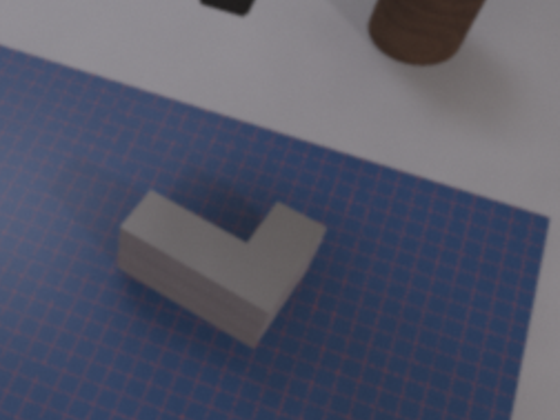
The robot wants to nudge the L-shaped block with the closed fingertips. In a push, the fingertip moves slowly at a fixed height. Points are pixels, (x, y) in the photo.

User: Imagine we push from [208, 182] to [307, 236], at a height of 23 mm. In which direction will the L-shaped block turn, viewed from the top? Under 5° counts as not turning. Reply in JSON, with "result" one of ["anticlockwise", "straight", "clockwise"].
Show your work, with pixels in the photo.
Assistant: In the photo, it goes mostly right.
The center of mass is at [222, 265]. Projected to the push's height, it's at [224, 258].
The push's line passes above the center of mass.
Pushing right, above the center of mass, turns it clockwise.
Answer: {"result": "clockwise"}
